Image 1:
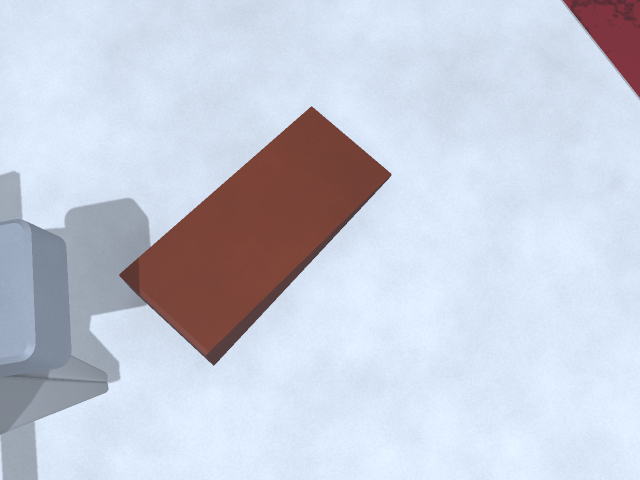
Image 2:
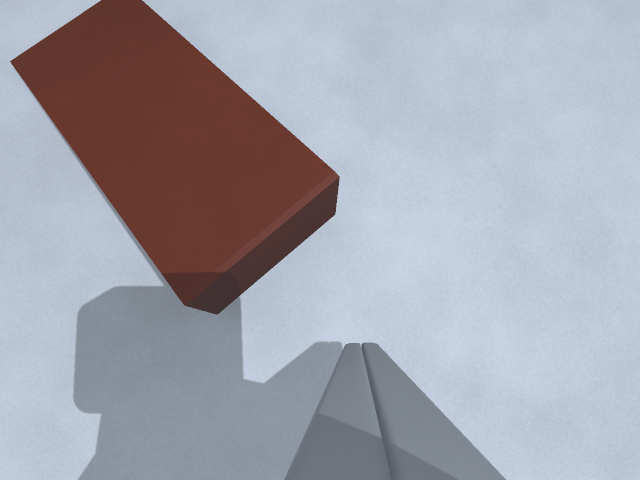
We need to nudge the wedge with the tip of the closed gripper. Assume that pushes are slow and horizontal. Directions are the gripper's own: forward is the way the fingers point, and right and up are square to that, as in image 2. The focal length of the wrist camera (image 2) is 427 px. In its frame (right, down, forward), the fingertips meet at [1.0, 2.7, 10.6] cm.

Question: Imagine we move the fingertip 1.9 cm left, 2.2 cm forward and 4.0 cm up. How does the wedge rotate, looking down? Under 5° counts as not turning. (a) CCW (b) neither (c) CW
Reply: a

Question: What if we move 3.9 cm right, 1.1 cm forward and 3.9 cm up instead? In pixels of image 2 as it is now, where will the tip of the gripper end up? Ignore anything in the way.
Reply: [513, 184]

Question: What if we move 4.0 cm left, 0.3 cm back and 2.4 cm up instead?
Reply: [188, 265]

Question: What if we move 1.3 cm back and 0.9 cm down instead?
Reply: [366, 413]

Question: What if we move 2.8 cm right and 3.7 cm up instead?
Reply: [484, 198]
